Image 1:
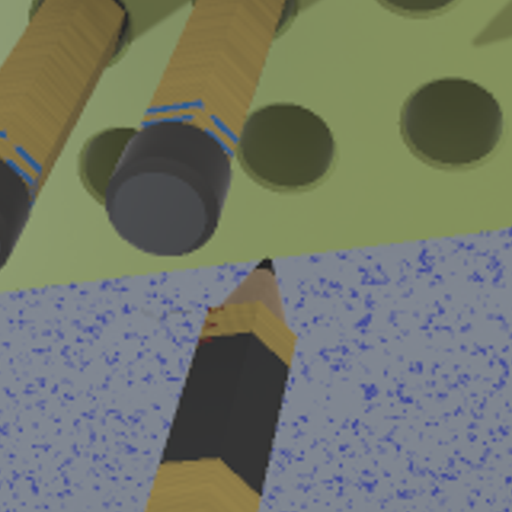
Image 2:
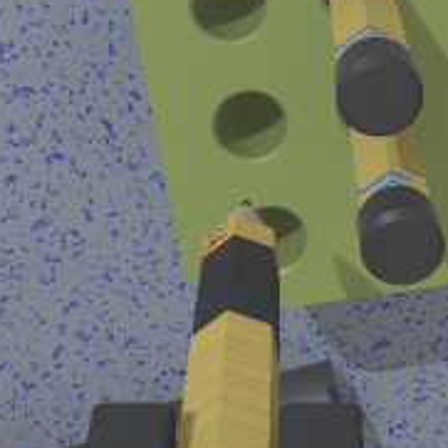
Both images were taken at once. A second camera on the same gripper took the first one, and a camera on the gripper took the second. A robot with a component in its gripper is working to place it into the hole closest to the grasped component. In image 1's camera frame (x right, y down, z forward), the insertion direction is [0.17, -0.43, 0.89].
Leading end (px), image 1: [267, 262]
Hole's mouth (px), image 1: [286, 148]
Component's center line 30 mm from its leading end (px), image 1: [217, 446]
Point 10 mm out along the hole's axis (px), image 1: [274, 191]
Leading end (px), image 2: [245, 203]
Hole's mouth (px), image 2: [251, 127]
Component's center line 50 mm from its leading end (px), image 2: [230, 419]
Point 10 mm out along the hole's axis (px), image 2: [249, 152]
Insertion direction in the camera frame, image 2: [0.00, -0.27, 0.96]
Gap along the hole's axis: 24.5 mm
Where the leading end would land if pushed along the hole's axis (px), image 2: [250, 135]
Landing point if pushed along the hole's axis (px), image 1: [298, 148]

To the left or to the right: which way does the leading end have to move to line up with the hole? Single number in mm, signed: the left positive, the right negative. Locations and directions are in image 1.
1.4

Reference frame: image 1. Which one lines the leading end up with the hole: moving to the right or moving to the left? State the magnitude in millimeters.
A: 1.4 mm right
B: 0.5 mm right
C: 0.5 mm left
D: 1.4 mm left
D
